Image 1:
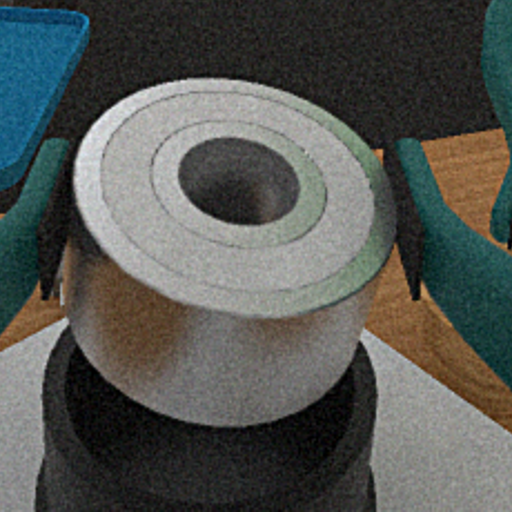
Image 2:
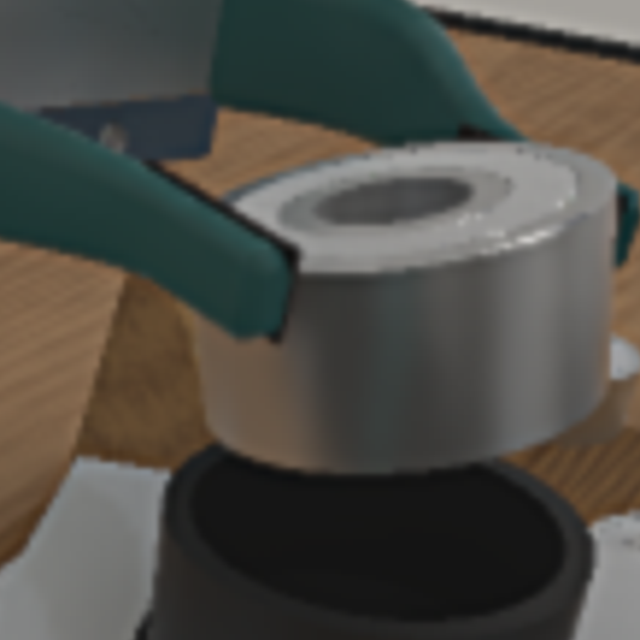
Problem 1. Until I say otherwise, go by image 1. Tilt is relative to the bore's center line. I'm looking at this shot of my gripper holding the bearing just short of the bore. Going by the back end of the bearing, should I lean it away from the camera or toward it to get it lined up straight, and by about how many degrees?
Away from the camera, 10°

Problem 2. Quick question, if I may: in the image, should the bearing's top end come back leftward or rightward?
It should come back 7° leftward.

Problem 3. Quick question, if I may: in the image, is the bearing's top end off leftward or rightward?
It is off 7° rightward.
